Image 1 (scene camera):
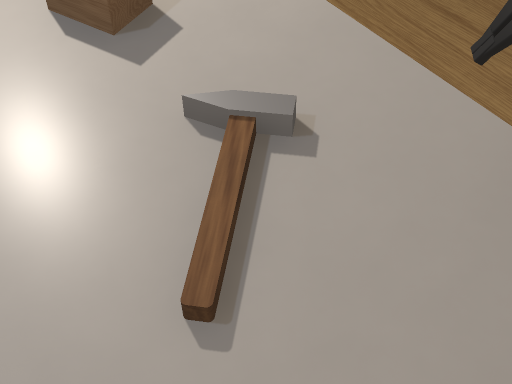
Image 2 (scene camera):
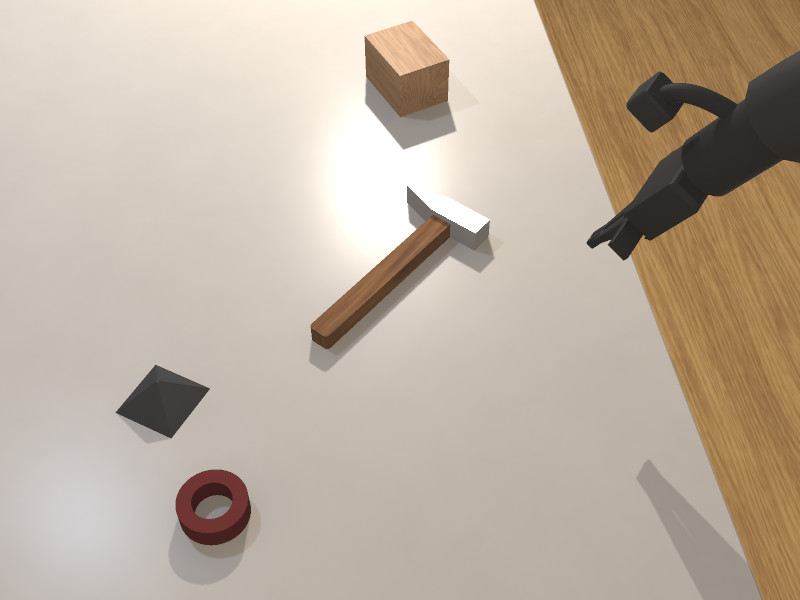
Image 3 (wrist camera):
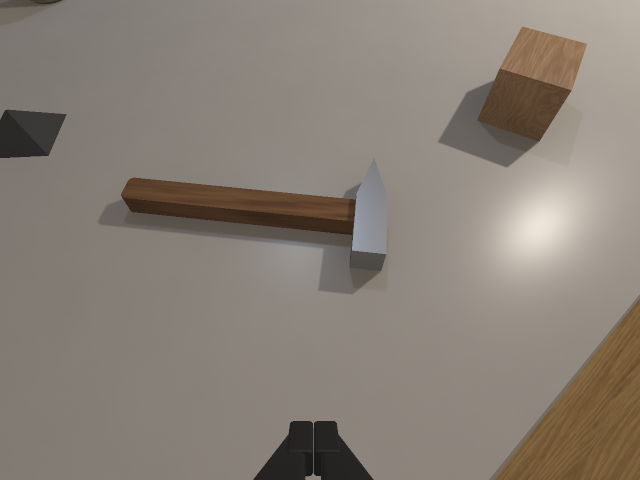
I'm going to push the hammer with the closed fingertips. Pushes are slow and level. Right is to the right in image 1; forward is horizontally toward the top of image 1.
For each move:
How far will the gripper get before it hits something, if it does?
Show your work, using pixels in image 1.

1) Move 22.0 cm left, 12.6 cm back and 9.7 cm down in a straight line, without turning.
Path of the gripper's tip: (475, 56) to (150, 297)
Height above the table: 10.1 cm to 0.4 cm
After 23.1 cm, a finger hits the hammer at (204, 263).
Answer: About 23.1 cm
